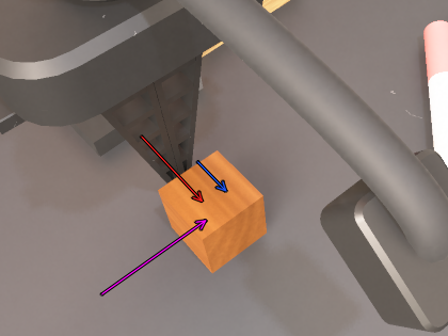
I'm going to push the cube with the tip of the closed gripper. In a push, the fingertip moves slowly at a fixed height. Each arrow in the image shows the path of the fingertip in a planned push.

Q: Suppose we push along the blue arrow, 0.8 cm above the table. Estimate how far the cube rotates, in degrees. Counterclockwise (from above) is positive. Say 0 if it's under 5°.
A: -7
